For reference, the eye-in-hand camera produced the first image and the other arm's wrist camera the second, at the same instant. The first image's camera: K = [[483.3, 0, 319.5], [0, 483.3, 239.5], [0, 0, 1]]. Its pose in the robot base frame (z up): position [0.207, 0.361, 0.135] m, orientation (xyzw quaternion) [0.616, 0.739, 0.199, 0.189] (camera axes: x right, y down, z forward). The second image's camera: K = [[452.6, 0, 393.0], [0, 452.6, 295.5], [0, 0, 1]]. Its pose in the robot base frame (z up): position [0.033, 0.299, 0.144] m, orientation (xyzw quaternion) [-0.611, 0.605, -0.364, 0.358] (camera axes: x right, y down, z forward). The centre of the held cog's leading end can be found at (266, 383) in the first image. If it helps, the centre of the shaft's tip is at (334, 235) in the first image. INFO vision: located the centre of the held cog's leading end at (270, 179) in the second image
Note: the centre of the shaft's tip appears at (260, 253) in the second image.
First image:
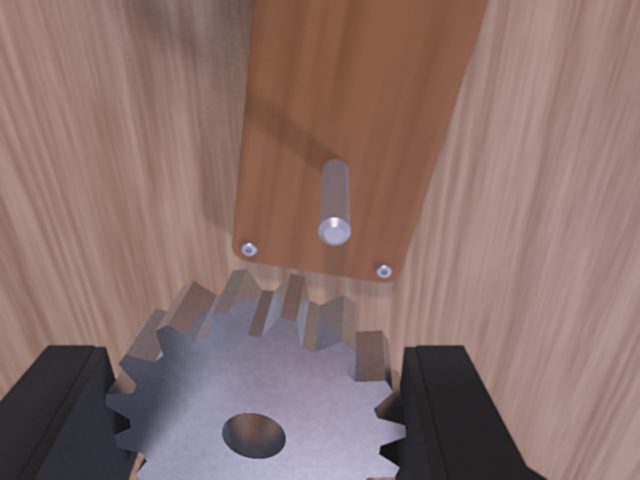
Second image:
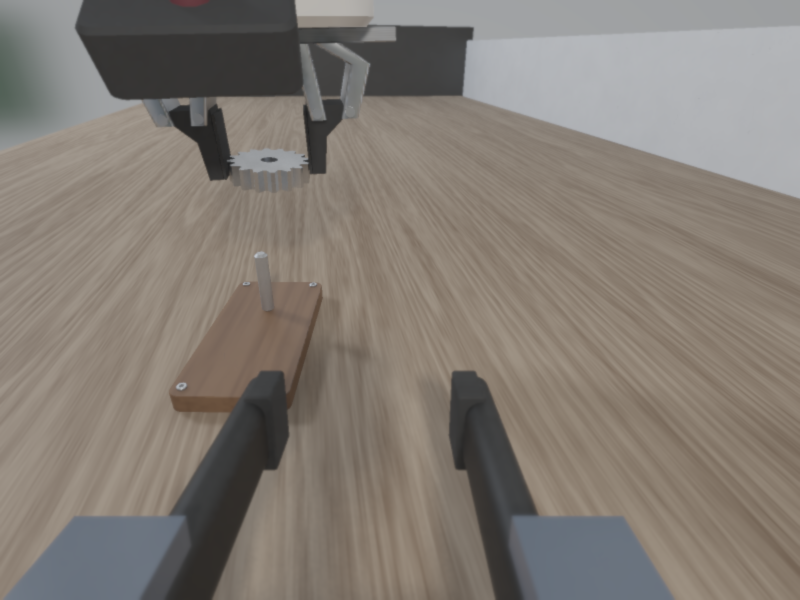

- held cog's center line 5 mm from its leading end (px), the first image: (260, 408)
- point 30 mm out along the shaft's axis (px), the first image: (332, 329)
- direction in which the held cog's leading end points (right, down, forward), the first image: [0.07, -0.45, 0.89]
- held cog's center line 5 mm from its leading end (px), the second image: (270, 169)
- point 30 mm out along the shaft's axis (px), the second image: (253, 199)
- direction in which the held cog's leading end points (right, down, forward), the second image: [-0.07, 0.83, 0.55]
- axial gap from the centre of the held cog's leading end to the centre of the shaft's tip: 0.0394 m
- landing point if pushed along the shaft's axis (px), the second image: (279, 250)
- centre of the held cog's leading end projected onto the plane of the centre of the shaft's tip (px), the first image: (289, 243)
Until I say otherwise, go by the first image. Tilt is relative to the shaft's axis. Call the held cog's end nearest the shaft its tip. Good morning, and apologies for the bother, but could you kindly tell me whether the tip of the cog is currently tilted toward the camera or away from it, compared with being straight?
Away
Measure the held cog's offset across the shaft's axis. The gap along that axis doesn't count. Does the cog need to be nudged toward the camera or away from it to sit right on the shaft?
Toward it
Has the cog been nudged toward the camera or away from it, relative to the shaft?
Away from it
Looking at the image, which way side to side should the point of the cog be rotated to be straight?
Left
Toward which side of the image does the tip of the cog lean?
Right
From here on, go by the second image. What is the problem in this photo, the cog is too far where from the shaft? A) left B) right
B
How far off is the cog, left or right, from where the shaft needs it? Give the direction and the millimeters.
10.1 mm right
